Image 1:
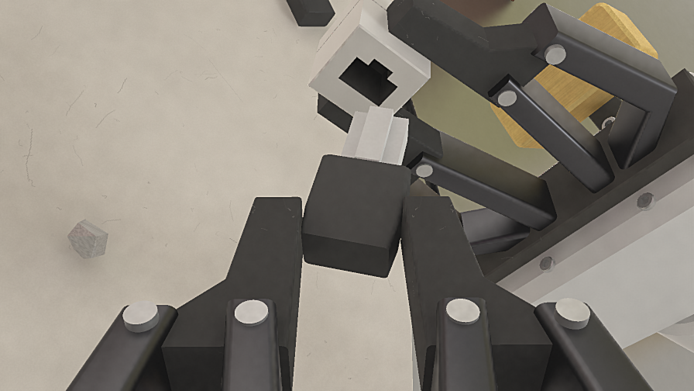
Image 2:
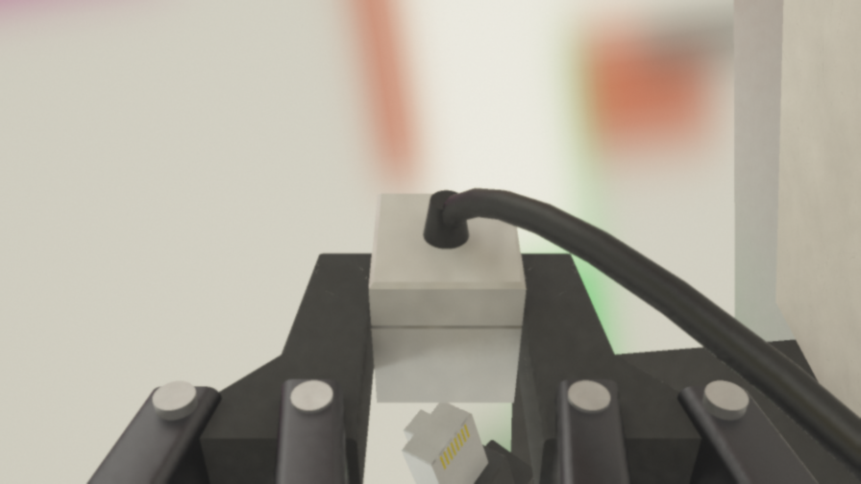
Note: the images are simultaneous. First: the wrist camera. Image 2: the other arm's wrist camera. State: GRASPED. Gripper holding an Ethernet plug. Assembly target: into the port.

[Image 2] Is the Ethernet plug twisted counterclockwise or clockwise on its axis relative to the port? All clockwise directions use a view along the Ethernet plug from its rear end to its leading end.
counterclockwise
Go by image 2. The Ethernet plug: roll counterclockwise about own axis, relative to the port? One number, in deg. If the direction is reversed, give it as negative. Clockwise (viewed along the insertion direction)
37
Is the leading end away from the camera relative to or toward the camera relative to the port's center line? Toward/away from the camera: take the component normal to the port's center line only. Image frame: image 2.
toward
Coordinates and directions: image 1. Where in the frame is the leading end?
[381, 125]
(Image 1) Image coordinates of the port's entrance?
[368, 82]
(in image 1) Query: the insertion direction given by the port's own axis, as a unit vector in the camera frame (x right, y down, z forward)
[0.09, -0.66, 0.75]
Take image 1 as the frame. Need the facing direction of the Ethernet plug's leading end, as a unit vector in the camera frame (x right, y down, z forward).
[0.23, -0.77, 0.59]
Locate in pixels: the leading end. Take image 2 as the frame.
[436, 430]
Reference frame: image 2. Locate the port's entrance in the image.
[444, 352]
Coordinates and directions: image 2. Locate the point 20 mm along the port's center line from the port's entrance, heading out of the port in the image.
[442, 429]
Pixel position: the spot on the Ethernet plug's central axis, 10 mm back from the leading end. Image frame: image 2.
[449, 465]
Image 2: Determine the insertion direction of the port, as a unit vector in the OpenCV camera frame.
[0.00, -0.77, -0.63]
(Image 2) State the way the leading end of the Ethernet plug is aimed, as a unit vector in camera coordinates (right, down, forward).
[-0.24, -0.75, -0.62]
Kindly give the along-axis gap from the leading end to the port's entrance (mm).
14.8
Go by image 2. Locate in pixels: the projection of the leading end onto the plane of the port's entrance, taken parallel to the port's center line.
[436, 372]
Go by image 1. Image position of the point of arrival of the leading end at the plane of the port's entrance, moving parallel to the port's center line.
[385, 89]
